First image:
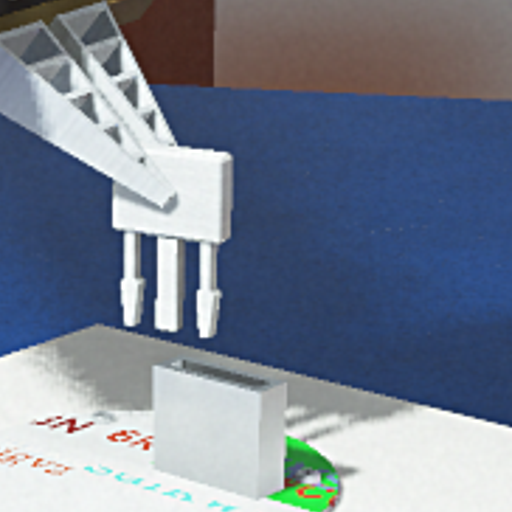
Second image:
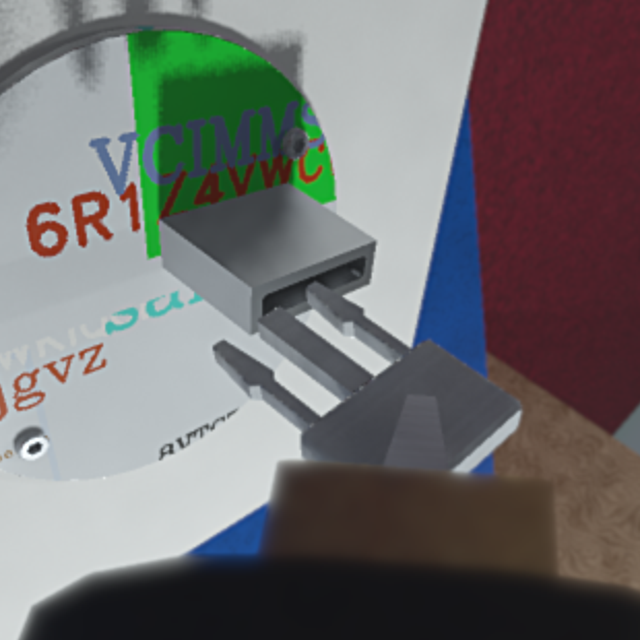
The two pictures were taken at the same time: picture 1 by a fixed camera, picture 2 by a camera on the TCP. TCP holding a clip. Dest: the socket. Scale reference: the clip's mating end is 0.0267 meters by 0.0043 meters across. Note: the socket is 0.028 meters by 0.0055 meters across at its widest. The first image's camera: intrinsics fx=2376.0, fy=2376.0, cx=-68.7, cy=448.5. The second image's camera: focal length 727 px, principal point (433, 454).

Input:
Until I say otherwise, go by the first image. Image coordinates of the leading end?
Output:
(169, 329)

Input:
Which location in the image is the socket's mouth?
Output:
(219, 373)

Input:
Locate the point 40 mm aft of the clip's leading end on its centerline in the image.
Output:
(172, 174)

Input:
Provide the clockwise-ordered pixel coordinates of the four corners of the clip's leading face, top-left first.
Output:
(123, 324), (131, 320), (216, 333), (208, 338)

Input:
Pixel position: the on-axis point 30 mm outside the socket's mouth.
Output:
(221, 256)

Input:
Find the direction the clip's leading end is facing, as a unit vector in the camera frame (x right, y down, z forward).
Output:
[0.02, 0.94, 0.35]

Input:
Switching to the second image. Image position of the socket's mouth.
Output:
(316, 285)

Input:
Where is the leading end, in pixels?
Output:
(268, 320)

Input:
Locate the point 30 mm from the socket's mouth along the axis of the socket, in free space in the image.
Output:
(425, 363)

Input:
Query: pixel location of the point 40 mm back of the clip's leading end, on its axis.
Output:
(433, 445)

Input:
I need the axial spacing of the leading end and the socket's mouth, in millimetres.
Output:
7 mm

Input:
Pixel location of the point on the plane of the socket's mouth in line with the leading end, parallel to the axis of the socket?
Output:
(242, 301)

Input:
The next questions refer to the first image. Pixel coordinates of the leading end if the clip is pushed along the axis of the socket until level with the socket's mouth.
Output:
(169, 355)

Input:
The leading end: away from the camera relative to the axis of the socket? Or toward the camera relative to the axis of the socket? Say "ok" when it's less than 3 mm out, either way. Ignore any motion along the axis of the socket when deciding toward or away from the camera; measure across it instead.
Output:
Away

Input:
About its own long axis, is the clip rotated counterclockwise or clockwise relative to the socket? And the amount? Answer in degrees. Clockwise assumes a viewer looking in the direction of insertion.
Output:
Counterclockwise, 11 degrees

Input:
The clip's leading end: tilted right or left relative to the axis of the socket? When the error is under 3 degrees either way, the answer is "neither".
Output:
neither

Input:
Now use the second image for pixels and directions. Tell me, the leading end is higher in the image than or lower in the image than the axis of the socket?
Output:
Lower

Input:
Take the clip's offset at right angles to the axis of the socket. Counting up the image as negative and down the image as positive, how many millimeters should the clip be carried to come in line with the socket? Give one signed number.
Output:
-11 mm
